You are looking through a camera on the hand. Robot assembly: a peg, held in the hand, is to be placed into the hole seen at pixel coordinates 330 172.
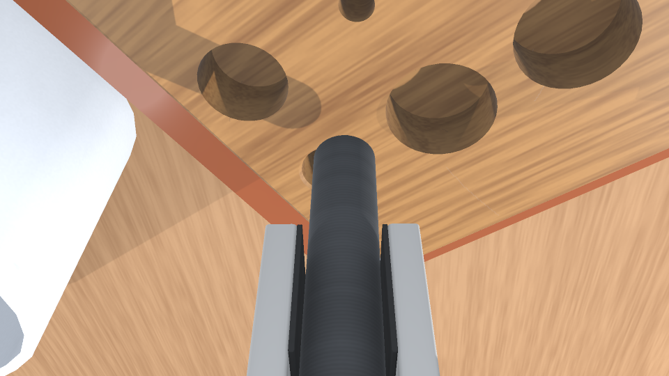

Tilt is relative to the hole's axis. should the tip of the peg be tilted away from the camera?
no
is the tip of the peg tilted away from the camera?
yes
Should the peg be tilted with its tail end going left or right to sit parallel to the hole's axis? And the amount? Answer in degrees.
Left, 3°
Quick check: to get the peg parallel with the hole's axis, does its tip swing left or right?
Right
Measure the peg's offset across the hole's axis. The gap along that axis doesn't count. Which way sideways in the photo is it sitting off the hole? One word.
right
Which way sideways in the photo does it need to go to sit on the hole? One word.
left
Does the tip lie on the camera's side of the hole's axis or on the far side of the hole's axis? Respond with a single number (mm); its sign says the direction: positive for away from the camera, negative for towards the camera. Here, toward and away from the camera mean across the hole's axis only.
-12.5
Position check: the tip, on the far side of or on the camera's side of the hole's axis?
Camera's side
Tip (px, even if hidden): (344, 157)
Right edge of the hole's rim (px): (360, 175)
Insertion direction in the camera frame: [0.07, -0.67, 0.74]
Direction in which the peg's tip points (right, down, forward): [0.02, -0.66, 0.75]
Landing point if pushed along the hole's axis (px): (347, 128)
